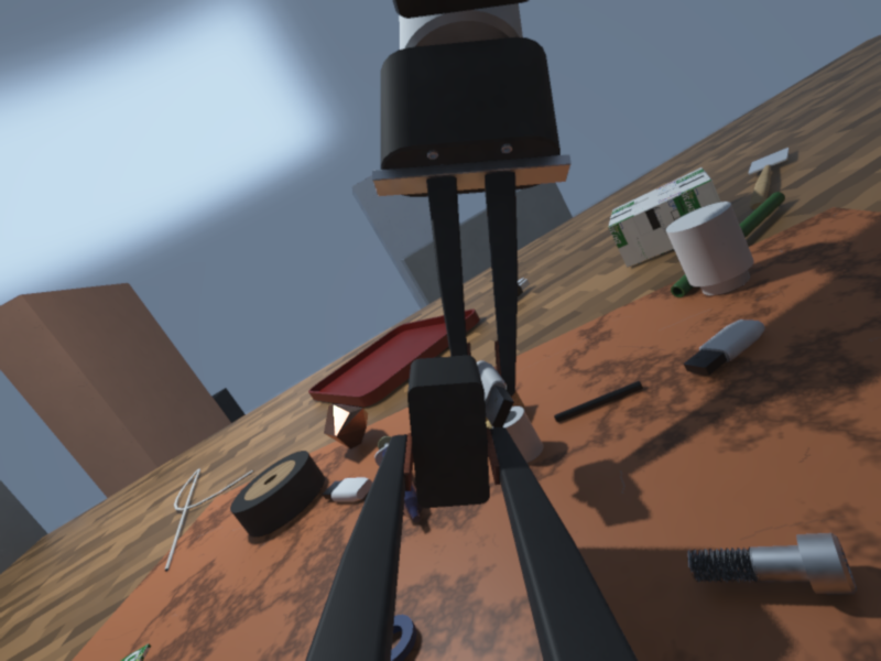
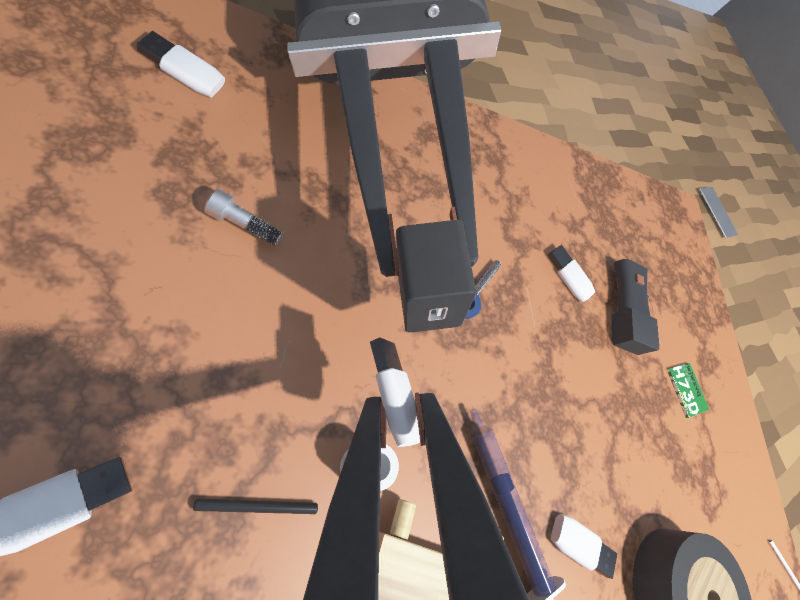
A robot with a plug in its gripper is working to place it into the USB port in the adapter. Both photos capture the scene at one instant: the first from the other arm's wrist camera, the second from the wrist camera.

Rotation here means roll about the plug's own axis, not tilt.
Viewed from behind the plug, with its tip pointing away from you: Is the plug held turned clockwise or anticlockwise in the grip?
anticlockwise
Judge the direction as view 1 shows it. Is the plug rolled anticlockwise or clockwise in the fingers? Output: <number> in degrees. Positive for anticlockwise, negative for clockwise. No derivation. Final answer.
-25.0
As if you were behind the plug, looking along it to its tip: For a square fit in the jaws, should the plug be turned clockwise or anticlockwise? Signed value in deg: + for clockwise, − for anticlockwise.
+25.0
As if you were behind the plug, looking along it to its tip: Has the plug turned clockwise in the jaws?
no
